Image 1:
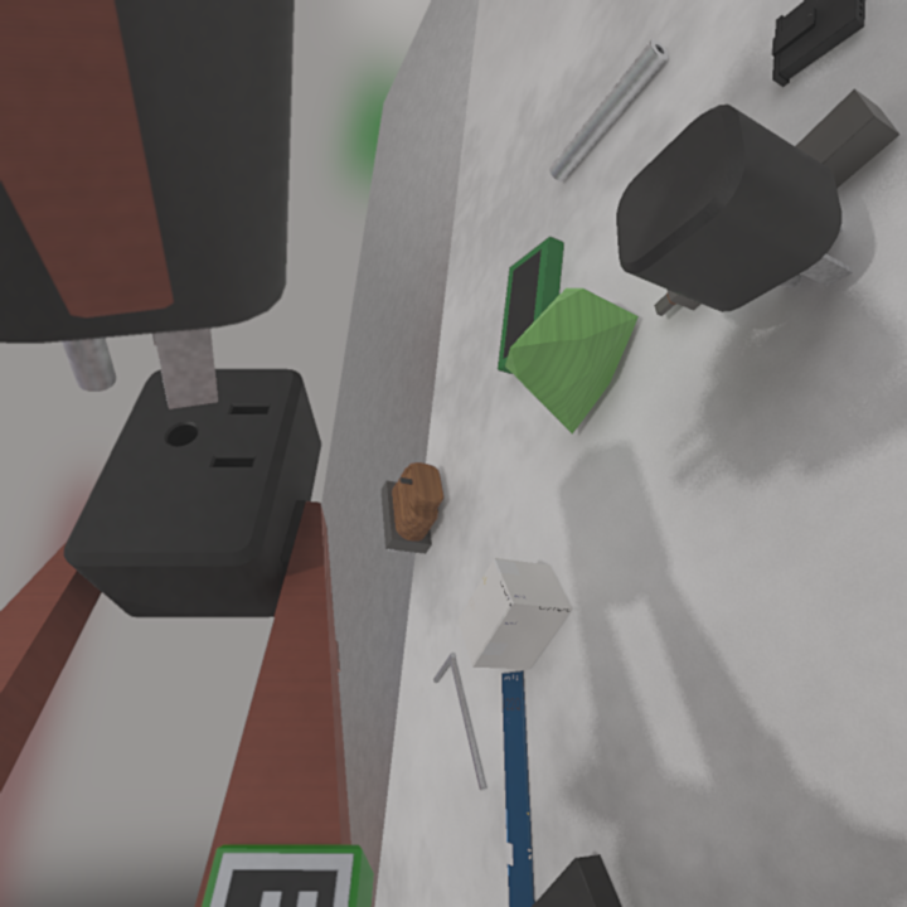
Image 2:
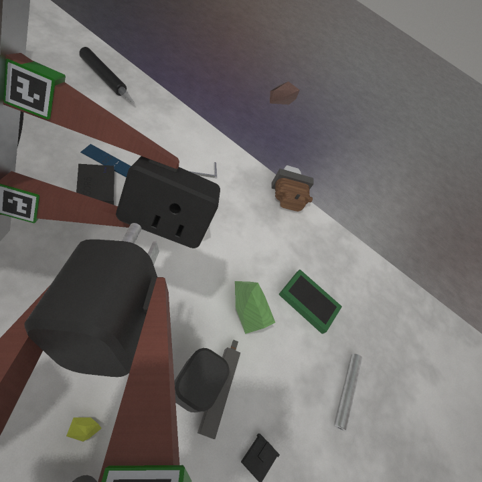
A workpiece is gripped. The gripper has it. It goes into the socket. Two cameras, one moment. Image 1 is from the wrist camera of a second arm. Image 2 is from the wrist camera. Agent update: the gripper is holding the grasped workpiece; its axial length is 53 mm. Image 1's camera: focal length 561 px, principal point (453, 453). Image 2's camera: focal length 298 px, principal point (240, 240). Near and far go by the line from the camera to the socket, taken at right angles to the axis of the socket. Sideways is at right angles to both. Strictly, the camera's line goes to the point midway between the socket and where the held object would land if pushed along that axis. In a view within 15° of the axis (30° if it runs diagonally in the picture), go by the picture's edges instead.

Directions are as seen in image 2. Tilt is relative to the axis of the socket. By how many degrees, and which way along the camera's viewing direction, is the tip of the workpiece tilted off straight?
15° toward the camera
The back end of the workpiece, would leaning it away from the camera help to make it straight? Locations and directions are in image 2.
No
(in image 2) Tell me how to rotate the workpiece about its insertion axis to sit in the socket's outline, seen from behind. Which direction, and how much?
Clockwise, 26 degrees
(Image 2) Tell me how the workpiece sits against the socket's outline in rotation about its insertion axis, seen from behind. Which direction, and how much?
Counterclockwise, 26 degrees
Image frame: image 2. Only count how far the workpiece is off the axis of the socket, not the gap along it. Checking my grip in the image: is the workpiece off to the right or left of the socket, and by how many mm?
Left, 9.2 mm
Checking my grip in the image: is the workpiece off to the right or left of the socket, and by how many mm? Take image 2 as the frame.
Left, 9.2 mm
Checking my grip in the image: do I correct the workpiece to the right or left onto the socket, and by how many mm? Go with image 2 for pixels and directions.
Right, 9.2 mm
